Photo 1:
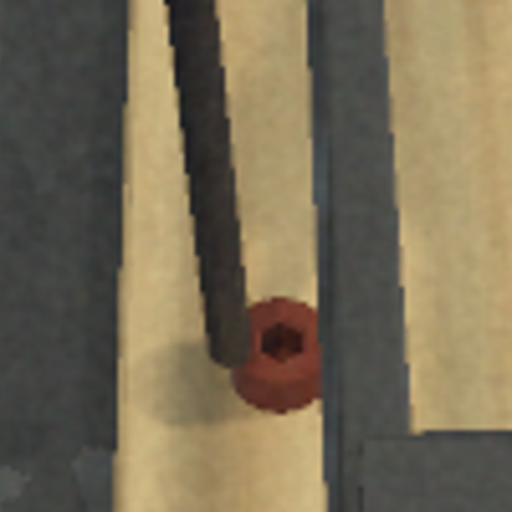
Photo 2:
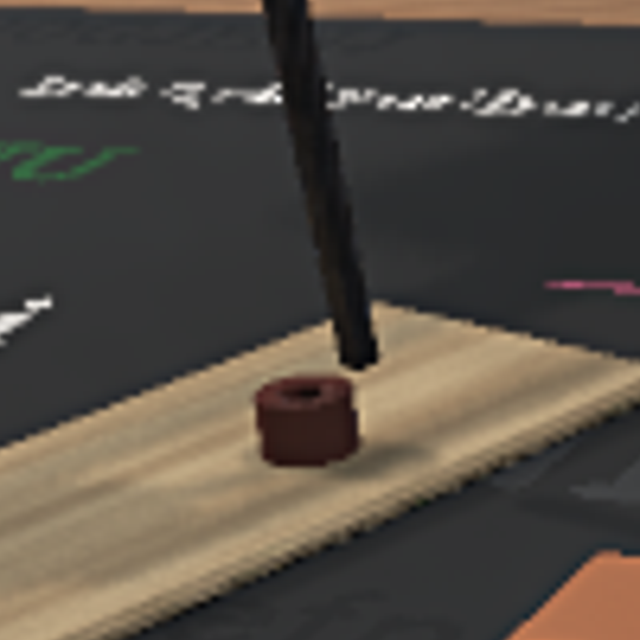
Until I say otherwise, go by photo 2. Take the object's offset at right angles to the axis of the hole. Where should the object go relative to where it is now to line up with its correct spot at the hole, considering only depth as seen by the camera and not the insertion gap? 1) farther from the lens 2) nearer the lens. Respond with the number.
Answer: 1
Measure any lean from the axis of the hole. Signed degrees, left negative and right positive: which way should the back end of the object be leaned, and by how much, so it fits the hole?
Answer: +5°
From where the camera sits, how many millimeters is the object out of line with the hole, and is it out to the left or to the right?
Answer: 5.2 mm, to the right
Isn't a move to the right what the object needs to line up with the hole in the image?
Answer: No
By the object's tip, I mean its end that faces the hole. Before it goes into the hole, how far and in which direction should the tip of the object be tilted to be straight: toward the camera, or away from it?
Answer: 10° toward the camera
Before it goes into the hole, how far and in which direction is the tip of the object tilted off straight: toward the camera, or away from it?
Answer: 10° away from the camera
